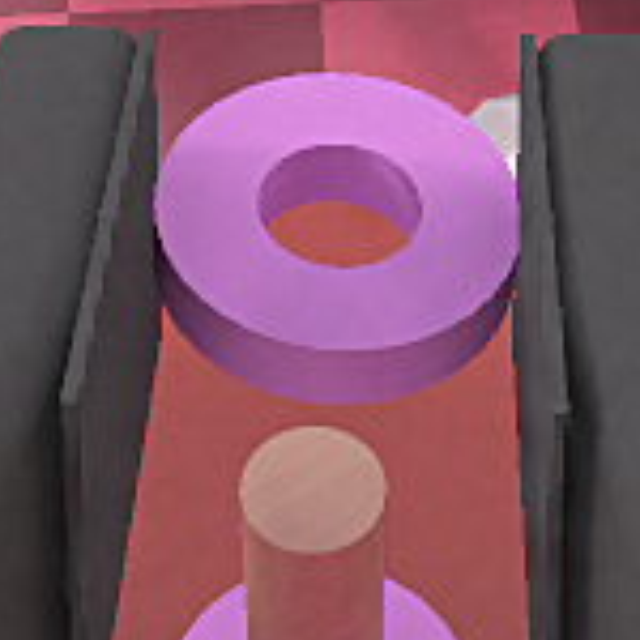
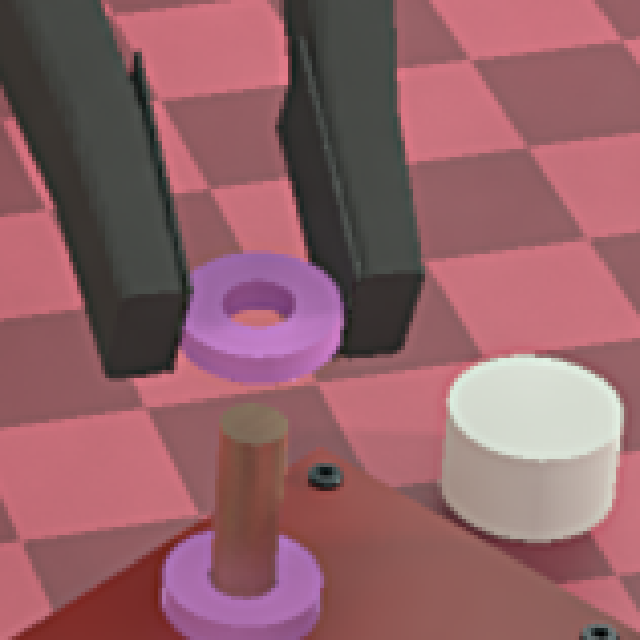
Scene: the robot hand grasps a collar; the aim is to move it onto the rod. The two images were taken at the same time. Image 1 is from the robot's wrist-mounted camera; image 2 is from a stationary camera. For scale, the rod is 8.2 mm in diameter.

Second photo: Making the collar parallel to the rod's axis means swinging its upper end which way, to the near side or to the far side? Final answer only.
Far side

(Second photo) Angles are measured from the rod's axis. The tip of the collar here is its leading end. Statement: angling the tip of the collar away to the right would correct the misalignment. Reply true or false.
false

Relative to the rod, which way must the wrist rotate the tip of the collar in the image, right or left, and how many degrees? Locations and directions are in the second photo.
Left, 3 degrees

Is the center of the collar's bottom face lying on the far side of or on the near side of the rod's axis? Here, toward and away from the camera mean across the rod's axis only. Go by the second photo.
Near side

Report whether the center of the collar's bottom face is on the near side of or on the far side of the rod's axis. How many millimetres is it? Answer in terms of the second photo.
Near side, 4 mm
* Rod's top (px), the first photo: (312, 488)
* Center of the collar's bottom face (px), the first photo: (334, 261)
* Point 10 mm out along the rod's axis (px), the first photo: (310, 383)
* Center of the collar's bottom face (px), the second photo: (258, 332)
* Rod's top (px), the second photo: (253, 423)
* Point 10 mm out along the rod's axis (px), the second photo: (258, 356)
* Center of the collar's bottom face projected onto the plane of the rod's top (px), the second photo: (250, 441)
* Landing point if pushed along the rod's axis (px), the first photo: (336, 436)
